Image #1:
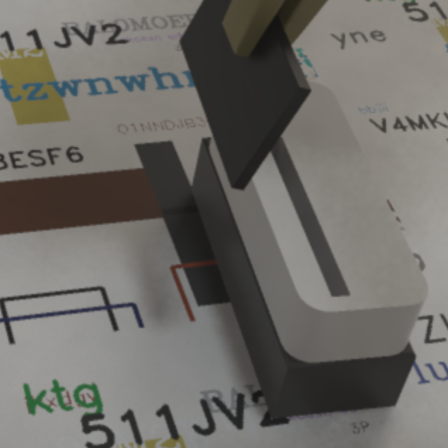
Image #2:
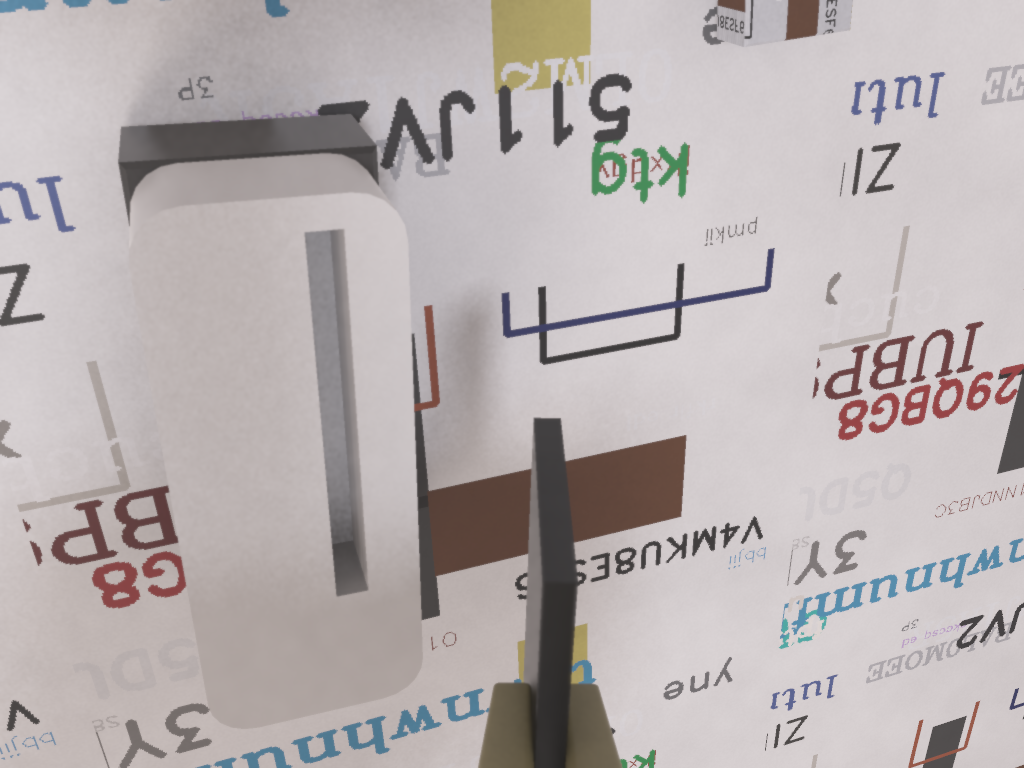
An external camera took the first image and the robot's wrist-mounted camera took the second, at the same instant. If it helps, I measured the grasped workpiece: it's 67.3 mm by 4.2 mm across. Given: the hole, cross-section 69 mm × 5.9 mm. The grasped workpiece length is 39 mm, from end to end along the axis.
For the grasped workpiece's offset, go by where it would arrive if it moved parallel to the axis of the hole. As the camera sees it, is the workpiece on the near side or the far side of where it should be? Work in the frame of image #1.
the far side
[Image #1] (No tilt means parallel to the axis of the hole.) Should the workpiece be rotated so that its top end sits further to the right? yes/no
no
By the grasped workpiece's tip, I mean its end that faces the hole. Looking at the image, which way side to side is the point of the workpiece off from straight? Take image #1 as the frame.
Left
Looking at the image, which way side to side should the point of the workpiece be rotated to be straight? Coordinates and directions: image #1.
Right
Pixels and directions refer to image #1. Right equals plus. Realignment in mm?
35.9 mm
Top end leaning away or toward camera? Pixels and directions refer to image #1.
away
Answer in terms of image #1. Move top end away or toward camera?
toward
